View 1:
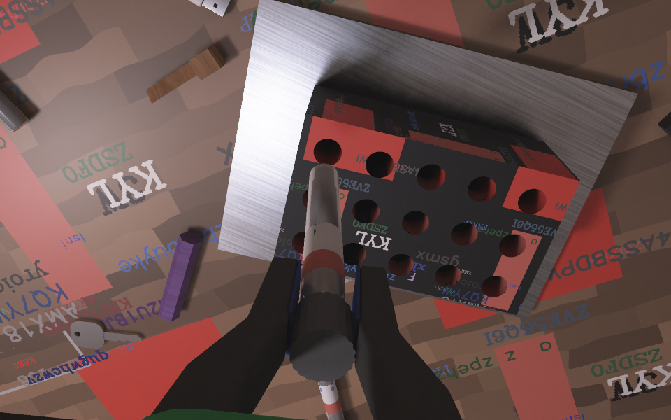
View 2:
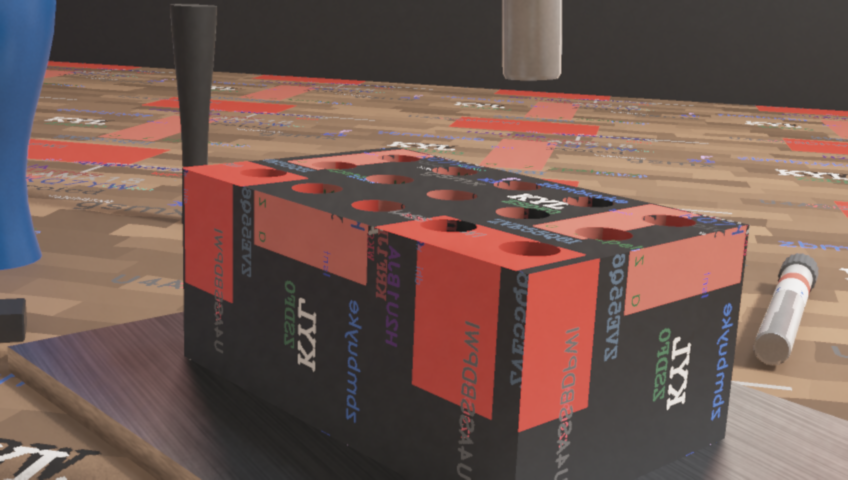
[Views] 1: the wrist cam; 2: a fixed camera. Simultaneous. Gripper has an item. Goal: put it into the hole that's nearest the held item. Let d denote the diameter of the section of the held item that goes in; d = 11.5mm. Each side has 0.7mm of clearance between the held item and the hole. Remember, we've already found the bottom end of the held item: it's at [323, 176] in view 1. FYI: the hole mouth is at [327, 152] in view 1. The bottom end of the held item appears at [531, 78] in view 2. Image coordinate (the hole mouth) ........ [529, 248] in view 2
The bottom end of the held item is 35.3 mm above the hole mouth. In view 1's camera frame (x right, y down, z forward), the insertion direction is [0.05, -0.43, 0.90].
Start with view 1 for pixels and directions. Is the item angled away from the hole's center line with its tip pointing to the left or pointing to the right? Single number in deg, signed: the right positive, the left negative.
-3
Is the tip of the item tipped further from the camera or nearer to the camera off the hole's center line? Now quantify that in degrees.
Further, 2 deg
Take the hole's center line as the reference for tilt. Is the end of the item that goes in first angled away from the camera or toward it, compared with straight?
away
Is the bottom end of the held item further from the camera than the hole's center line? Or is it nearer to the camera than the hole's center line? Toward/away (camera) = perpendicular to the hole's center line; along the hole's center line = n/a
Nearer
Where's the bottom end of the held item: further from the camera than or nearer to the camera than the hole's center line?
Nearer
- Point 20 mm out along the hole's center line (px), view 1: [325, 168]
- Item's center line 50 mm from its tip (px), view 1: [323, 234]
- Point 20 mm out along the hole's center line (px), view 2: [536, 153]
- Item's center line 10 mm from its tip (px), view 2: [531, 26]
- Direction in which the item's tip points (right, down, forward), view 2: [0.02, 0.97, 0.23]
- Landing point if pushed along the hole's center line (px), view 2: [520, 250]
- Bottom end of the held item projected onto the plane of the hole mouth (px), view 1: [328, 146]
